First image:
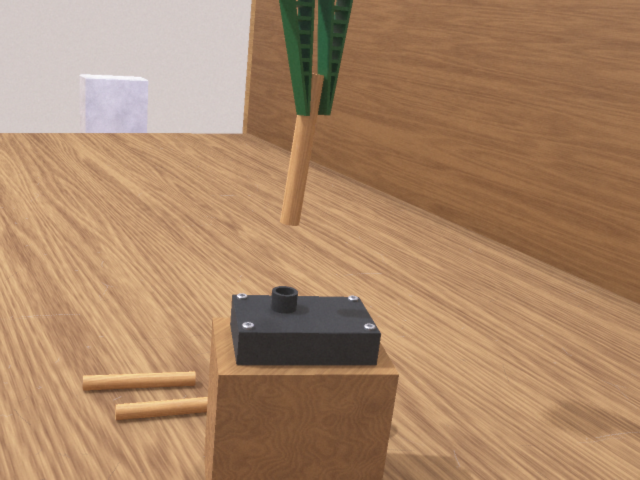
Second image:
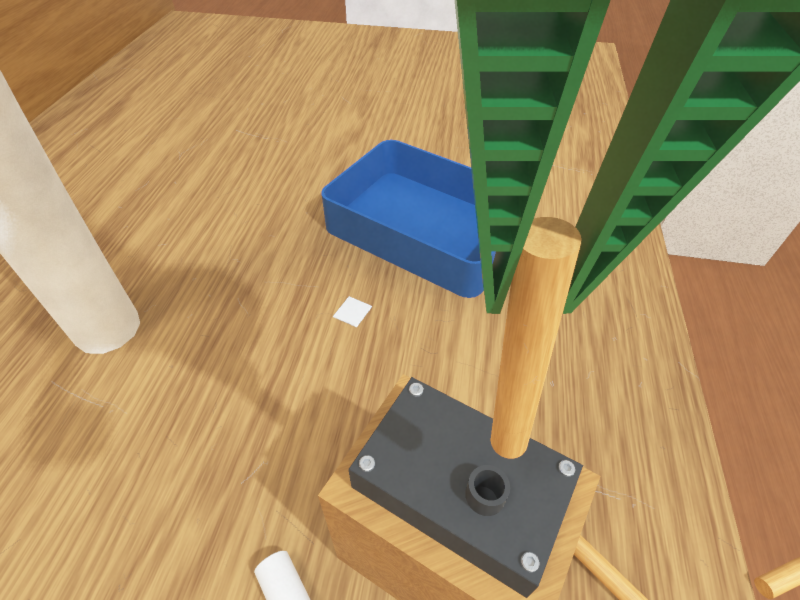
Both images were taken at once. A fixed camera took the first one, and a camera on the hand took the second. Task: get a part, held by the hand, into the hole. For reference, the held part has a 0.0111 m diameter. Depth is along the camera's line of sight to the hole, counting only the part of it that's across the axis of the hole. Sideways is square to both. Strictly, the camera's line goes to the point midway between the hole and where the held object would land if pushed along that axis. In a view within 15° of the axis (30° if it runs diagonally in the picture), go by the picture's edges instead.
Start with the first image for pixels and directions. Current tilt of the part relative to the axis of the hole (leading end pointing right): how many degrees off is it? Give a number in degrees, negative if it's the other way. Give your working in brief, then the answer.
Leading end at [289, 223]
50 mm back along its center line: [303, 136]
If it were straight, that would be at [297, 136]
The difference has a component of 6.0 px right
At about 1.82 px/mm, that's 6.0 / 1.82 = 3.3 mm
Its back end leans asin(3.3 / 50) = 4° that way, so its leading end points left
Final answer: -4
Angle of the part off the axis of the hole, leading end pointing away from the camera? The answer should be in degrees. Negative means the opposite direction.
-4
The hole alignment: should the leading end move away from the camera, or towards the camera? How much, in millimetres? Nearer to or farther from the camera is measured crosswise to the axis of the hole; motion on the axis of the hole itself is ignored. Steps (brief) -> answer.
The first image: leading end at [289, 223], hole at [285, 291]
The second image: leading end at [508, 441], hole at [489, 484]
Let g be the gap along the axis, d the offset away from the first image's camera, and s the offset to the right in the first image
s ≈ -1.1 mm
In the first image it looks 38.7 mm out along the axis: 0.92 g + 0.38 d = 38.7
In the second image it looks 14.3 mm out along the axis: 0.39 g - 0.89 d + 0.23 s = 14.3
Solving: g = 41.3 mm, d = 1.8 mm
Final answer: 1.8 mm towards
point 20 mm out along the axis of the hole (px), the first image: [288, 259]
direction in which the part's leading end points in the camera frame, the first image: [-0.17, 0.96, 0.24]
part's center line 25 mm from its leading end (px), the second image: [516, 400]
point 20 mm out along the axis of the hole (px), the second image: [498, 463]
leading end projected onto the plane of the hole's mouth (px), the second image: [489, 490]
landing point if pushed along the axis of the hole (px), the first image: [283, 289]
